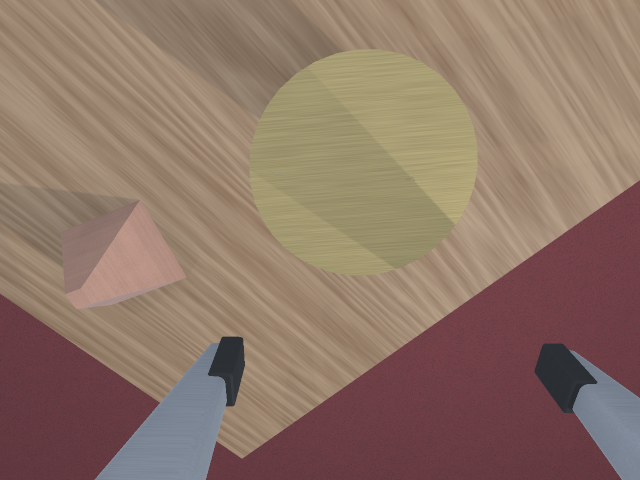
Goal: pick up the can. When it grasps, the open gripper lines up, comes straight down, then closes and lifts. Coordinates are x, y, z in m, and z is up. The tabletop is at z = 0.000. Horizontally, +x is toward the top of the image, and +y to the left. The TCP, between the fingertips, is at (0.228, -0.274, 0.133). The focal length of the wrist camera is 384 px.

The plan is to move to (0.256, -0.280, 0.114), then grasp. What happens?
It slips out as the fingers close.

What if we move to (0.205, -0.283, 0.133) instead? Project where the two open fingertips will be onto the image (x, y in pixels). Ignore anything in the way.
(279, 411) and (549, 416)

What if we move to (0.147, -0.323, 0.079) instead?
(373, 408) and (542, 411)

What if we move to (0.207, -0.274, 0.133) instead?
(249, 405) and (522, 411)

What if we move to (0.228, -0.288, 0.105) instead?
(299, 299) and (537, 304)

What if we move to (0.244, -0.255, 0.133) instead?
(169, 303) and (481, 310)

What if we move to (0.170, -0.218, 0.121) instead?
(115, 453) and (339, 457)
